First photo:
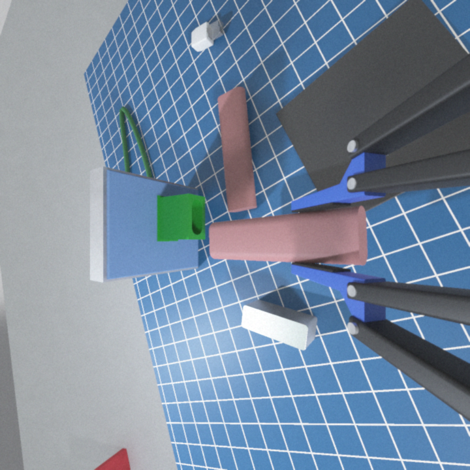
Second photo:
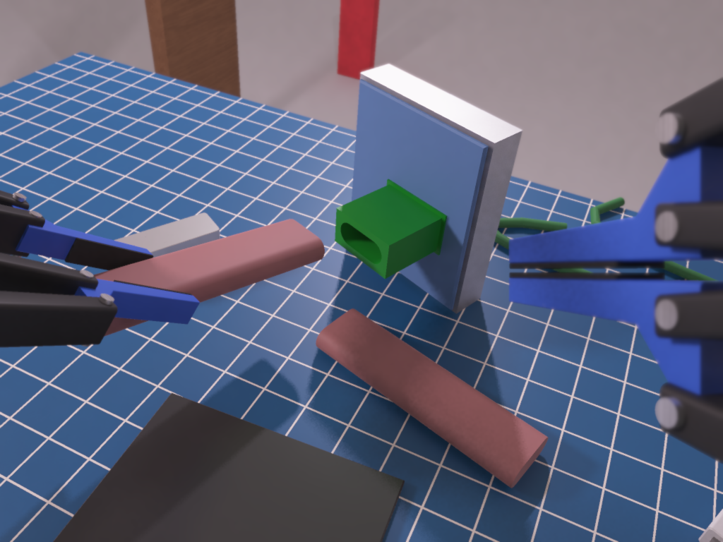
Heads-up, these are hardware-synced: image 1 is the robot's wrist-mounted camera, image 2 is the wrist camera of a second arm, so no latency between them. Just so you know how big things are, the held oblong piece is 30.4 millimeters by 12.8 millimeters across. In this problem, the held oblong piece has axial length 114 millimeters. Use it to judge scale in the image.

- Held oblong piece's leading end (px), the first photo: (215, 240)
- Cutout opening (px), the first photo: (197, 217)
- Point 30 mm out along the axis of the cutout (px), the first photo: (224, 215)
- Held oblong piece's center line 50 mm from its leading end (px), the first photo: (262, 238)
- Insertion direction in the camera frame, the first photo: [-0.83, 0.00, 0.56]
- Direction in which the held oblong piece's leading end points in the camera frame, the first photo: [-0.71, 0.03, 0.70]
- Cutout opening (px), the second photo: (360, 243)
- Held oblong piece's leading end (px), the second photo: (304, 239)
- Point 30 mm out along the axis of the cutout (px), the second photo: (313, 266)
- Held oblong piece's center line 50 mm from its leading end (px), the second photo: (221, 266)
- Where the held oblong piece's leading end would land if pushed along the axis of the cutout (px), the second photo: (334, 225)
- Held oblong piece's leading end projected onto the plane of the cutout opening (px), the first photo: (197, 240)

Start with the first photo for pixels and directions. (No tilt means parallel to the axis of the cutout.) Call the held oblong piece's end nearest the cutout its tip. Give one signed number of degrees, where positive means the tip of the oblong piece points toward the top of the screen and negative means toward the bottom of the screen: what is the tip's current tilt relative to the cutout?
-2

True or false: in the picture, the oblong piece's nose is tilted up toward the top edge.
False

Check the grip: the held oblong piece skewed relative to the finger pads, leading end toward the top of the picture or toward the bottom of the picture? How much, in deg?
Down, 2 deg

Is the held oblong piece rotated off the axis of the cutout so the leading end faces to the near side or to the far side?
Far side

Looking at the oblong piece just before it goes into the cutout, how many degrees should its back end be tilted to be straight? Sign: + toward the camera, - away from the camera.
-10°

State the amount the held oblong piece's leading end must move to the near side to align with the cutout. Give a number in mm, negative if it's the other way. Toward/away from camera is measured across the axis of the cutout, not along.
0.0

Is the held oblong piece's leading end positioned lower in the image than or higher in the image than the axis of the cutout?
Lower

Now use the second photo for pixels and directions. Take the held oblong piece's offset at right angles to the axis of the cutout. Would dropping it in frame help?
Yes

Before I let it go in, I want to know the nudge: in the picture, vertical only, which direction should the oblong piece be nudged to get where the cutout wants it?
Down

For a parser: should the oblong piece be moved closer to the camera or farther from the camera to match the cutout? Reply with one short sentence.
It should be moved closer to the camera.
